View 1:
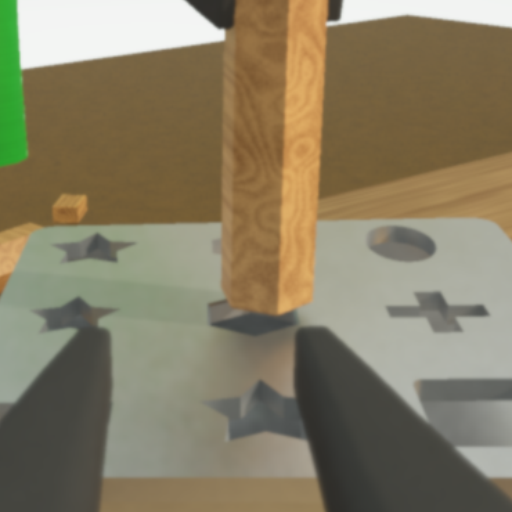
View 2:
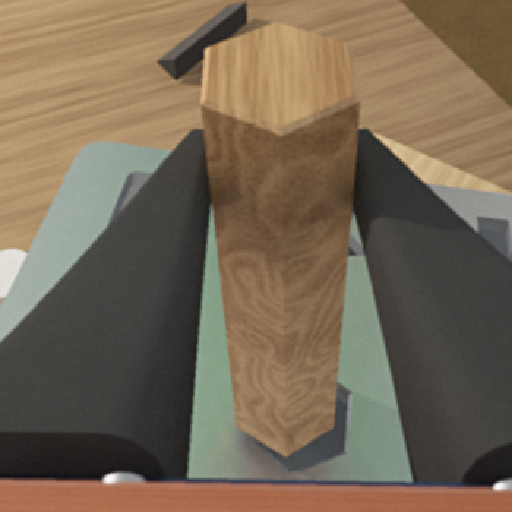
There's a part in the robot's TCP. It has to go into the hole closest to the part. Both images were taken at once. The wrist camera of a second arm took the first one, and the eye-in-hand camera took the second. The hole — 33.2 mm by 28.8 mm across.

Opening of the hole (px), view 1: (252, 313)
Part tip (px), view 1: (265, 296)
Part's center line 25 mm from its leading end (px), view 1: (267, 227)
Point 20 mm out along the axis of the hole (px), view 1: (252, 259)
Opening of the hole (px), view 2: (298, 411)
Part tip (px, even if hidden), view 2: (283, 400)
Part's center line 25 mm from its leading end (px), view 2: (283, 357)
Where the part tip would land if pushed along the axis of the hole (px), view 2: (283, 409)
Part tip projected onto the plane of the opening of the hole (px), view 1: (265, 313)
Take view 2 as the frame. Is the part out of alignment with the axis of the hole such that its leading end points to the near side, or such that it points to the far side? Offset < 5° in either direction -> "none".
none
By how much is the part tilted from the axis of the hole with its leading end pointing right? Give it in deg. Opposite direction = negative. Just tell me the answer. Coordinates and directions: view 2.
1
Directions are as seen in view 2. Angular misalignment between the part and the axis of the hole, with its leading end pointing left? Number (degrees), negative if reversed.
-1
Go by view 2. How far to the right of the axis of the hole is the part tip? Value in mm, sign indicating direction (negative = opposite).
-4.6
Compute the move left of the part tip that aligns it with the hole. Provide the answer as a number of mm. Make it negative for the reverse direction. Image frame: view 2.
-4.6
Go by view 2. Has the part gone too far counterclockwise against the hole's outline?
Yes
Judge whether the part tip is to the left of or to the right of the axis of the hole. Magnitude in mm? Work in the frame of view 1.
Right, 4.6 mm
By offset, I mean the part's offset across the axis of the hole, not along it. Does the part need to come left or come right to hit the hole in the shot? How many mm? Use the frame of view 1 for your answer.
Left, 4.6 mm
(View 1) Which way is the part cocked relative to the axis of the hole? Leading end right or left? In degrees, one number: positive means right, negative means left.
-1
